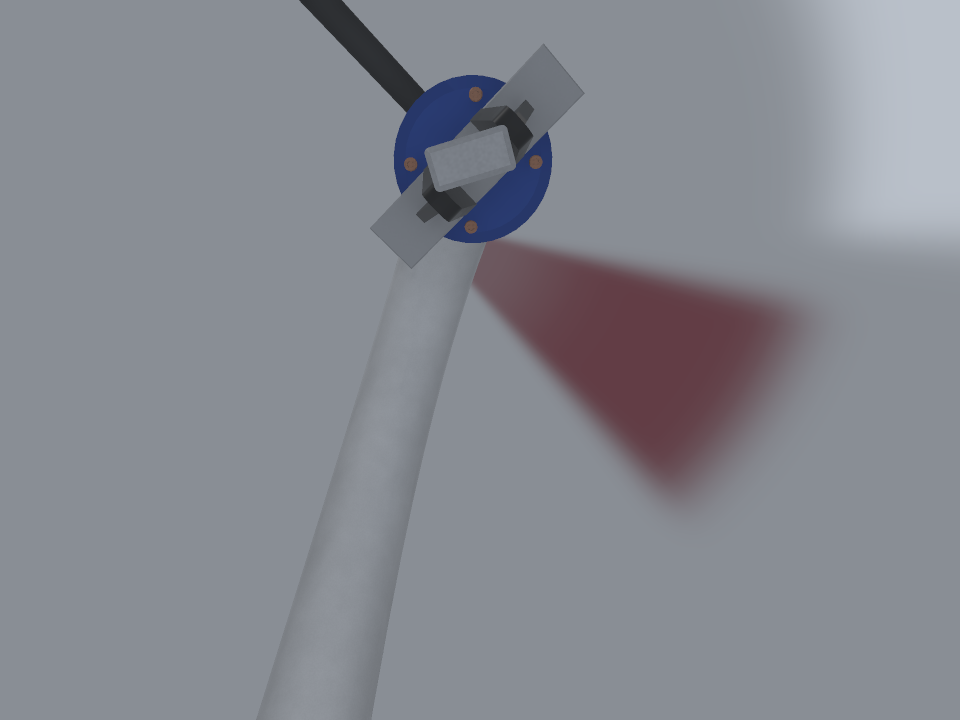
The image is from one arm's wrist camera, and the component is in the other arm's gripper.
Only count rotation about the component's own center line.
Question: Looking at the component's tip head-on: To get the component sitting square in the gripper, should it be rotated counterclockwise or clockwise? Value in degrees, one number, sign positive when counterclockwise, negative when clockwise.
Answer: 28.3
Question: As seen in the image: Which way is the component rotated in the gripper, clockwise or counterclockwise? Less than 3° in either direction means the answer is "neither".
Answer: clockwise
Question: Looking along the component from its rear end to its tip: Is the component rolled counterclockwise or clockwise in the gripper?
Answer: counterclockwise
